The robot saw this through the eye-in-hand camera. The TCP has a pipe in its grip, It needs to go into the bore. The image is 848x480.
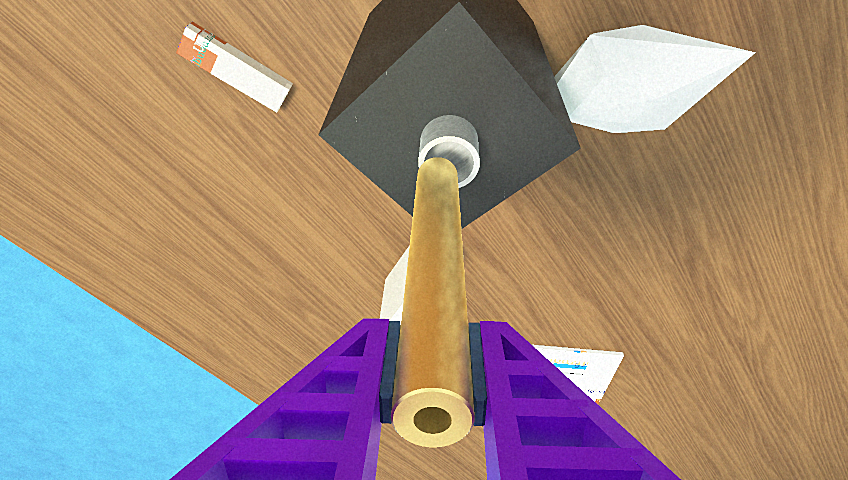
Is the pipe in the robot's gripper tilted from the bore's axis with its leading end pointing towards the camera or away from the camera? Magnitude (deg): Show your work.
Leading end at (437,176)
50 mm back along its center line: (435,271)
If it were straight, that would be at (431,306)
The difference has a component of 32.2 px towards the camera
At about 3.49 px/mm, that's 32.2 / 3.49 = 9.2 mm
Its rear end leans asin(9.2 / 50) = 11° that way, so its leading end points away from the camera
=> Away, 11 deg
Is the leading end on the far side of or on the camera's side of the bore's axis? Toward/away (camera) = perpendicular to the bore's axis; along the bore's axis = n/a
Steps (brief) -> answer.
Leading end at (437,176), bore at (448,163)
Gap along the axis ≈ 2.2 mm
Pushed straight in, it lands at (437,172)
Its miss has a component of 8.7 px away from the camera
Scale that way ≈ 3.03 px/mm
Offset = 8.7 / 3.03 = 2.9 mm
=> Far side
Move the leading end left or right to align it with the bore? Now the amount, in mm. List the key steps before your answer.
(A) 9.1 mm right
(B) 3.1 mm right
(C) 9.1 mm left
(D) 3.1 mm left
Leading end at (437,176), bore at (448,163)
Gap along the axis ≈ 2.2 mm
Pushed straight in, it lands at (437,172)
Its miss has a component of 10.9 px left
Scale that way ≈ 3.53 px/mm
Offset = 10.9 / 3.53 = 3.1 mm
=> B
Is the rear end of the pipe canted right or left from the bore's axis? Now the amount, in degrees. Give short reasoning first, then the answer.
Leading end at (437,176)
50 mm back along its center line: (435,271)
If it were straight, that would be at (431,306)
The difference has a component of 3.4 px right
At about 4.93 px/mm, that's 3.4 / 4.93 = 0.7 mm
Its rear end leans asin(0.7 / 50) = 1° that way, so its leading end points left
=> Right, 1 deg
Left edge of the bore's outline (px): (424,163)
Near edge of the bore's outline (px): (449,141)
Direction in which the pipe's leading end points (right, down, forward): [0.02, -0.49, 0.87]
